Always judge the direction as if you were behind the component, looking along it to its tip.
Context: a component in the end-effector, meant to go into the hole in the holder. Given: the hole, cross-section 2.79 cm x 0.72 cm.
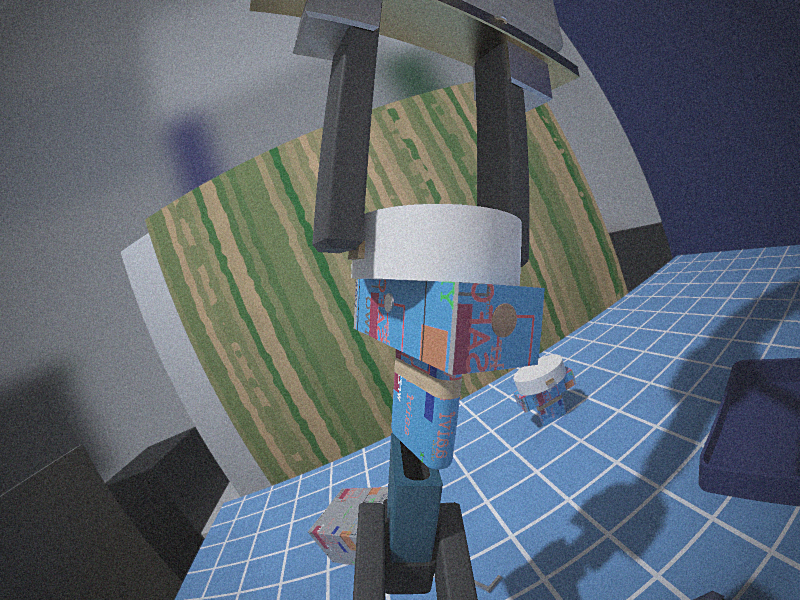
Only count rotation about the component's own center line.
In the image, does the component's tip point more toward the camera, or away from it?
Away
